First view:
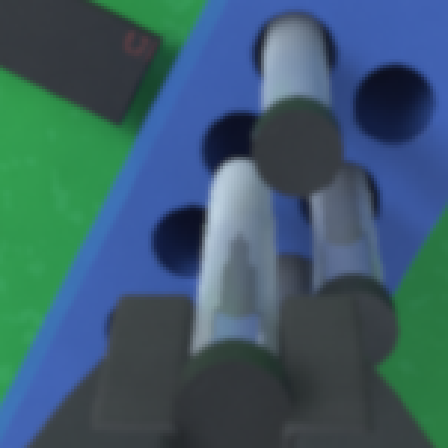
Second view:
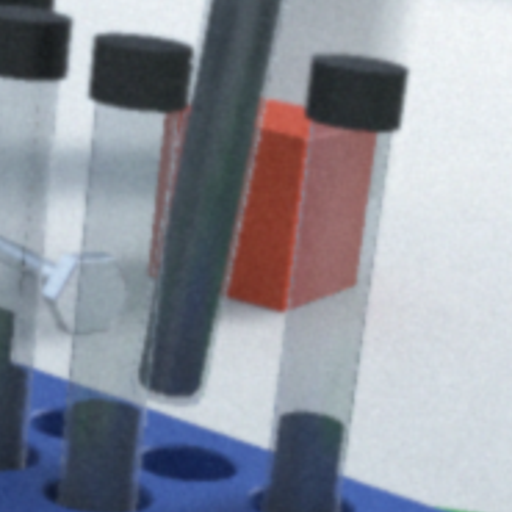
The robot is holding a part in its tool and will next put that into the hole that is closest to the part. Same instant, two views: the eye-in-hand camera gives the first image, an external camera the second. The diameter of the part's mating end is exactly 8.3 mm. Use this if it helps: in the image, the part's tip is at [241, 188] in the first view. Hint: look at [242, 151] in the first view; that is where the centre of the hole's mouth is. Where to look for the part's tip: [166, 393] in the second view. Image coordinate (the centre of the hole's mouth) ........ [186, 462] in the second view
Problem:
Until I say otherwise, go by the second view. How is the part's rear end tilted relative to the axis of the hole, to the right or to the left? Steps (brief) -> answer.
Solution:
Tip at [166, 393]
30 mm back along its center line: [219, 130]
If it were straight, that would be at [196, 125]
The difference has a component of 23.8 px to the right
At about 9.48 px/mm, that's 23.8 / 9.48 = 2.5 mm
Its rear end leans asin(2.5 / 30) = 5° that way, so its tip points to the left
Final answer: Right

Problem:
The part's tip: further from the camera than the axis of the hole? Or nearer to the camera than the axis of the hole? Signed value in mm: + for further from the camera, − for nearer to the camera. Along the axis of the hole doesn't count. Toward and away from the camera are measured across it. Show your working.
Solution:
The second view: tip at [166, 393], hole at [186, 462]
The first view: tip at [241, 188], hole at [242, 151]
Let g be the gap along the axis, d the offset away from the second view's camera, and s the offset to the right in the second view
s ≈ -3.0 mm
In the second view it looks 7.3 mm out along the axis: 0.94 g + 0.34 d = 7.3
In the first view it looks 0.3 mm across the axis (right is positive): -0.98 d - 0.21 s = 0.3
Solving: g = 7.6 mm, d = 0.3 mm
Final answer: 0.3

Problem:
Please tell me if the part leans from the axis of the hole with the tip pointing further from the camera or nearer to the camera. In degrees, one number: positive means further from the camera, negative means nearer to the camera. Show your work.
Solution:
If it were straight, the part would be seen about 72° from end-on
It's seen about 71° from end-on
Its rear end leans 72 - 71 = 1° nearer to the camera, so its tip points further from the camera
Final answer: 1
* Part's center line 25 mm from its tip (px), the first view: [240, 234]
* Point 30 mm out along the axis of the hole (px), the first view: [236, 221]
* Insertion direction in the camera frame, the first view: [0.03, -0.38, 0.93]
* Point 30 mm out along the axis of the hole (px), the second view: [216, 200]
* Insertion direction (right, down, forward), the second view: [-0.13, 0.94, 0.32]
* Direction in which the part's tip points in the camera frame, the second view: [-0.21, 0.92, 0.34]
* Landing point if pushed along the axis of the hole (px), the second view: [159, 458]
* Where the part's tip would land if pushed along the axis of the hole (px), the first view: [243, 171]

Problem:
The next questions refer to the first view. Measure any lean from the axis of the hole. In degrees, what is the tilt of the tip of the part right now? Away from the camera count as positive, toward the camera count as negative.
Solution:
+5°

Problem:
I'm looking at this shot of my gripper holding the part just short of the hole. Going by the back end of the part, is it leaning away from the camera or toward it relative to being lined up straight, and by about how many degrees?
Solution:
Toward the camera, 5°

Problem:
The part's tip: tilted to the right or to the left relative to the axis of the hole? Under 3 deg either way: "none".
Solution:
none
